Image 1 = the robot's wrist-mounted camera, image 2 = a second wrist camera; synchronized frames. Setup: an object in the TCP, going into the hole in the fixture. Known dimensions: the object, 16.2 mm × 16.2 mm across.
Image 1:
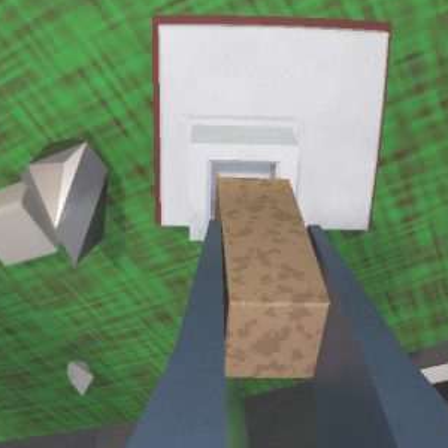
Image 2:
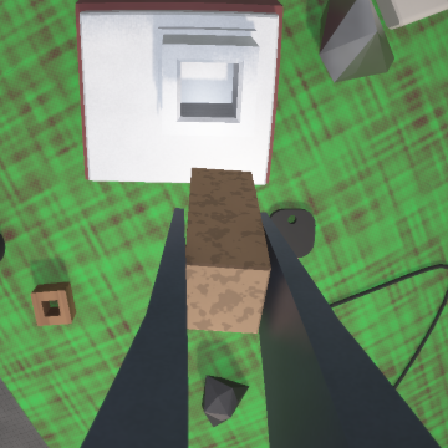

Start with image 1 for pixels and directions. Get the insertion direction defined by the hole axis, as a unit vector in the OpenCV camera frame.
[0.11, -0.39, 0.92]
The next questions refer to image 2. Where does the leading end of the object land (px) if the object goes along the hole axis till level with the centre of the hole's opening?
x=210, y=135
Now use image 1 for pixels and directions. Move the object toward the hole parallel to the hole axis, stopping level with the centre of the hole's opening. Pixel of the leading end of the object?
x=242, y=145
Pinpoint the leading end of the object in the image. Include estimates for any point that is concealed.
x=250, y=209
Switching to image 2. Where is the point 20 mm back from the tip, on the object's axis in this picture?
x=220, y=232
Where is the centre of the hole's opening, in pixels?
x=209, y=91
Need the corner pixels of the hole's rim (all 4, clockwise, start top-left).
x=181, y=63, x=239, y=64, x=236, y=119, x=180, y=118
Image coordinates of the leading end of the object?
x=218, y=196
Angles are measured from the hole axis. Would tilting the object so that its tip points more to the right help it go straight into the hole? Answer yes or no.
no
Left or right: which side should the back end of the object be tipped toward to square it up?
Right
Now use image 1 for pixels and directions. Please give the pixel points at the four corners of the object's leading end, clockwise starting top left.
x=218, y=177, x=286, y=179, x=279, y=239, x=214, y=237
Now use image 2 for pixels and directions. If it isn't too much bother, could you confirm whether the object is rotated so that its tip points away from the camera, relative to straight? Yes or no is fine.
Yes
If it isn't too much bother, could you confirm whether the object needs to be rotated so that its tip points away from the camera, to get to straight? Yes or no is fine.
No
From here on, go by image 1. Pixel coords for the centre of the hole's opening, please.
x=242, y=194
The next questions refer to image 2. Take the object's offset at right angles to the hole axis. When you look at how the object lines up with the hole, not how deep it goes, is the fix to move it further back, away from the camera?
No
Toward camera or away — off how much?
15.8 mm away from the camera.
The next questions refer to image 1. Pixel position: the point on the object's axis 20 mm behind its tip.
x=259, y=256
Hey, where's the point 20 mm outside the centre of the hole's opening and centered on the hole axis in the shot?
x=245, y=223
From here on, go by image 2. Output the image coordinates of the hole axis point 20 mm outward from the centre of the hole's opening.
x=213, y=110
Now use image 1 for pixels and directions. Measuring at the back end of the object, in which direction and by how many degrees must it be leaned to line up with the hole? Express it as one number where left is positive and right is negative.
+2°
